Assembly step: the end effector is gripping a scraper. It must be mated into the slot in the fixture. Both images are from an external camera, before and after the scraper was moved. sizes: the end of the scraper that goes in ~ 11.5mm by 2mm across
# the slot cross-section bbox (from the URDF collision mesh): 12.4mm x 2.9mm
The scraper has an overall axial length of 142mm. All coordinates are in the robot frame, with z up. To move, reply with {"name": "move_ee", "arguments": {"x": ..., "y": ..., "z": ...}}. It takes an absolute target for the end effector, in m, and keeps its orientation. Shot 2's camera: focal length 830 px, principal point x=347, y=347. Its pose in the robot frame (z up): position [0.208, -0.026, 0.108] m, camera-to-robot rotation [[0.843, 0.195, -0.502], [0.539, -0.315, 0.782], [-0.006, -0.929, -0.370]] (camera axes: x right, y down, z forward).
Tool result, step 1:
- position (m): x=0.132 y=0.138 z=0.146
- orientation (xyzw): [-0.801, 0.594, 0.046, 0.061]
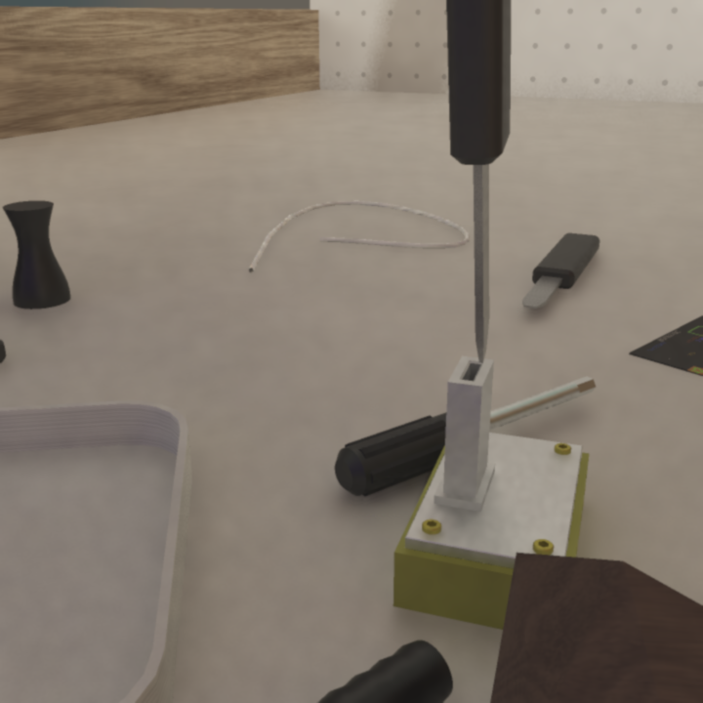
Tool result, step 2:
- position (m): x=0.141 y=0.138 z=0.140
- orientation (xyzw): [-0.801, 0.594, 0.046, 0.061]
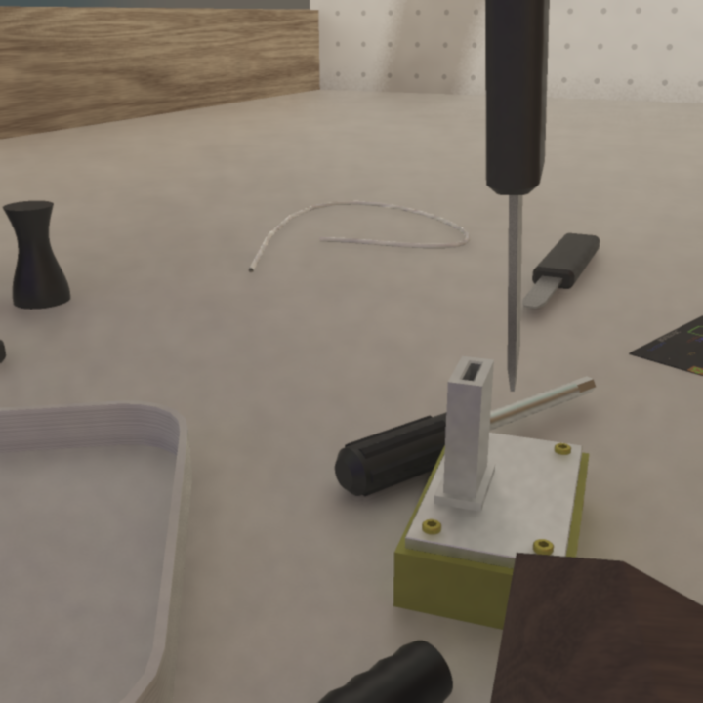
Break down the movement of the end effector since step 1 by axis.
x=0.009 y=0.000 z=-0.006
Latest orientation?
[-0.801, 0.594, 0.046, 0.061]
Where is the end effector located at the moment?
x=0.141 y=0.138 z=0.140
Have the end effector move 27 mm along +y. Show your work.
Now at x=0.141 y=0.138 z=0.140
Move by x=0.000 y=0.027 z=0.000
x: 0.141 + 0.000 = 0.141
y: 0.138 + 0.027 = 0.165
z: 0.140 + 0.000 = 0.140
So: {"name": "move_ee", "arguments": {"x": 0.141, "y": 0.165, "z": 0.140}}
